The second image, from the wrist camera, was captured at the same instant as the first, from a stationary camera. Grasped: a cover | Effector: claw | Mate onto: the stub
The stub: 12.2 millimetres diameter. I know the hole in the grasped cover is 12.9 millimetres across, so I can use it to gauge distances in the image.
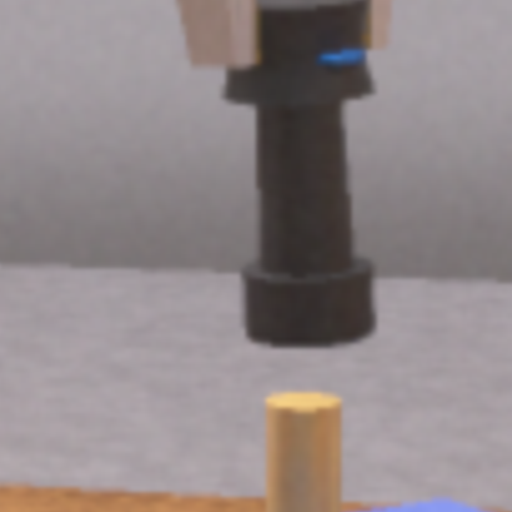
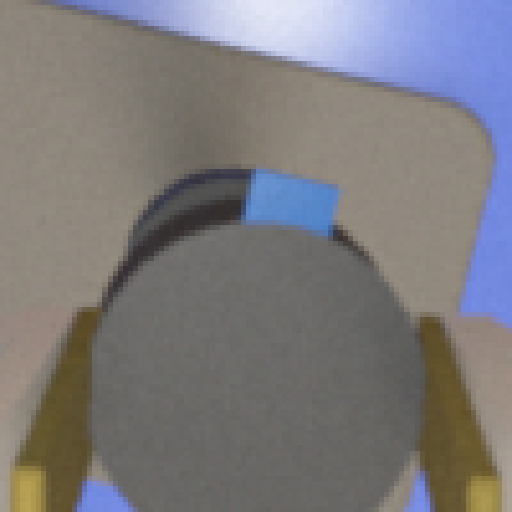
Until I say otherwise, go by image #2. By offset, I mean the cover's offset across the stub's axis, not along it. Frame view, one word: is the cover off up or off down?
up

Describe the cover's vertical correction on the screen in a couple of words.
Move it down

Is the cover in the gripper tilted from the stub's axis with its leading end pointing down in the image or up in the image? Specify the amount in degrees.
0°

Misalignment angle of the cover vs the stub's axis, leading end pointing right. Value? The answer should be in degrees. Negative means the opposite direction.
-4
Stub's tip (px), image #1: (303, 400)
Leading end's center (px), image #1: (310, 333)
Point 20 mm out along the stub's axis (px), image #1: (303, 282)
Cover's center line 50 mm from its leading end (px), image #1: (295, 31)
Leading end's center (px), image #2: (229, 273)
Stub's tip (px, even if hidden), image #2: (200, 298)
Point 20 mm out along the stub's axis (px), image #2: (191, 331)
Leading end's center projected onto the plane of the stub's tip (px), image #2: (232, 255)
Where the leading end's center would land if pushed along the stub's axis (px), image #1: (310, 408)
